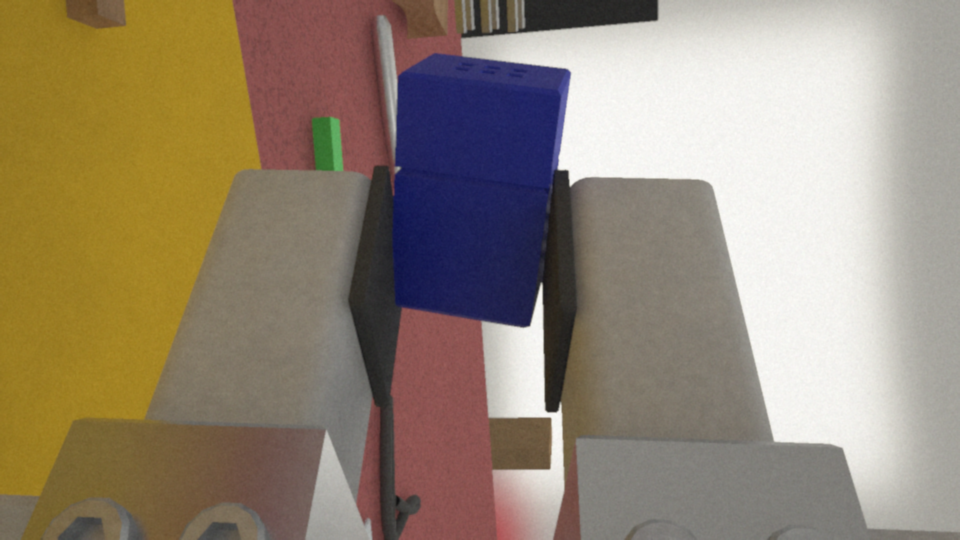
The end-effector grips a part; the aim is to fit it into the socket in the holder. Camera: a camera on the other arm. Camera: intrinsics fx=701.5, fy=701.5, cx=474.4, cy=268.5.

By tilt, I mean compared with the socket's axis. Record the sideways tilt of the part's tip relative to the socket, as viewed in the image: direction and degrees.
Right, 8°
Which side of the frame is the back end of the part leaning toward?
Left
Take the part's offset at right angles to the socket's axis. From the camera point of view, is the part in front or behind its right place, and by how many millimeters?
Behind, 3 mm
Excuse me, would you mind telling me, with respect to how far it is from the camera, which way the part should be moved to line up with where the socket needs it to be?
Nearer the camera
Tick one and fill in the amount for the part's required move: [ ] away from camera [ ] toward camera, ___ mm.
Toward camera, 3 mm
